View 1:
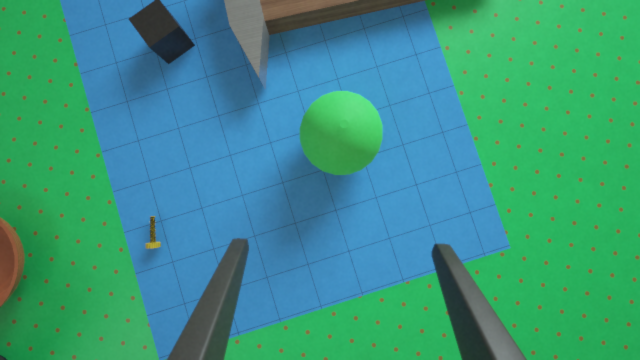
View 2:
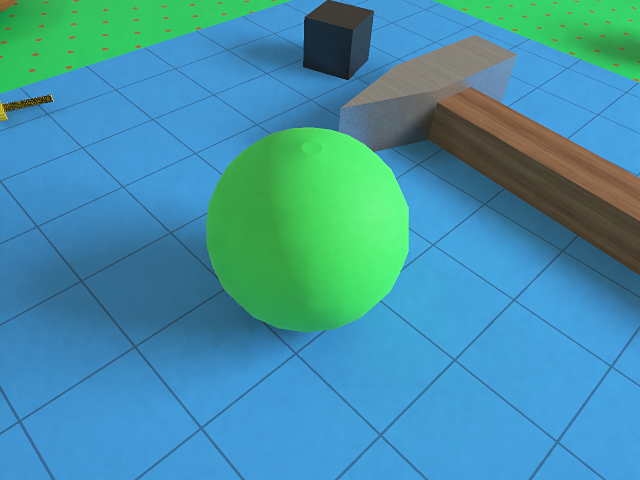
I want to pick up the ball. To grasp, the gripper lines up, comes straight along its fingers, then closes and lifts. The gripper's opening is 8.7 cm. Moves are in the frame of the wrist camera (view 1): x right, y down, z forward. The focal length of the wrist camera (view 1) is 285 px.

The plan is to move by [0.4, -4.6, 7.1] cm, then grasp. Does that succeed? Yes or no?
No

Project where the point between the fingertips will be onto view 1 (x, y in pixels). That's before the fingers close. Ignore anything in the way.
[338, 158]

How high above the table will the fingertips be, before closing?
6.0 cm

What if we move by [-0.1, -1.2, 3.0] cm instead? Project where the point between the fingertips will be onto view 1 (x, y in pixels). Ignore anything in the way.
[334, 213]

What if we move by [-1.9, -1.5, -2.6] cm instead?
[296, 222]

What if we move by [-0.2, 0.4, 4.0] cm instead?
[331, 236]

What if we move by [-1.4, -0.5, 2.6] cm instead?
[312, 225]
